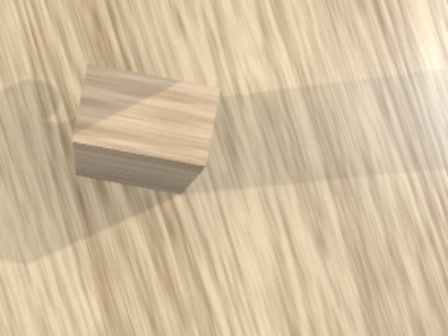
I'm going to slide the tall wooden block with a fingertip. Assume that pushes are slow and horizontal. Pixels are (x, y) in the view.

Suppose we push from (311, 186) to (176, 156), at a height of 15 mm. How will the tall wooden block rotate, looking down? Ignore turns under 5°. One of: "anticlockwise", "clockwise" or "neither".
neither
